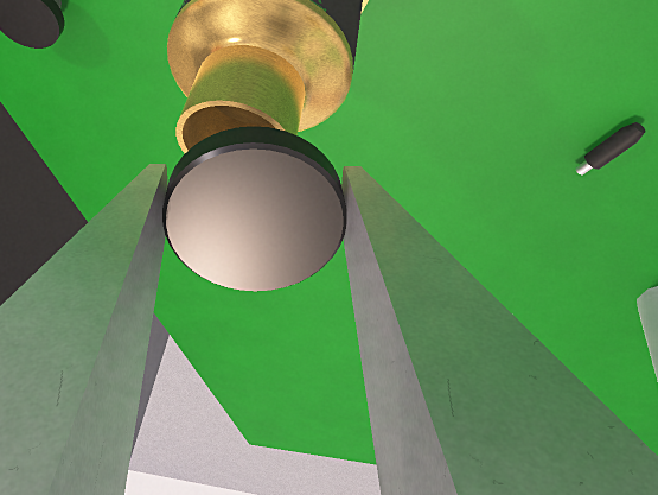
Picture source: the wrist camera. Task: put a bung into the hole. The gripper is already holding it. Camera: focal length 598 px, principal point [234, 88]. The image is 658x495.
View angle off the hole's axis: 50°
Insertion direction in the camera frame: [0.23, -0.67, 0.70]
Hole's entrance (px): [233, 144]
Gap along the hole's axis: 11.9 mm
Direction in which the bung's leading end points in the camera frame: [0.03, -0.44, 0.90]
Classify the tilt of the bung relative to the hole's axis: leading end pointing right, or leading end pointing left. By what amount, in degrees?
Left, 7°
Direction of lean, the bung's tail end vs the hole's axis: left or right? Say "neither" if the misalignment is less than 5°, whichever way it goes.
Right
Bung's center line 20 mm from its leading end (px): [254, 213]
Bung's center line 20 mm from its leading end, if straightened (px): [237, 229]
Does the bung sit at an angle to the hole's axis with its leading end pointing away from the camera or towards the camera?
Away
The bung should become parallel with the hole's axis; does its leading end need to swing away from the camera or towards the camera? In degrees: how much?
Towards, 19°
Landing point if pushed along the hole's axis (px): [263, 133]
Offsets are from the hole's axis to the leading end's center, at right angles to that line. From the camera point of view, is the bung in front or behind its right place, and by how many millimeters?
In front, 8.0 mm
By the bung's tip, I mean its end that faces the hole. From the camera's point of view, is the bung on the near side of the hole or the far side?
The near side.
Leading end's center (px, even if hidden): [254, 166]
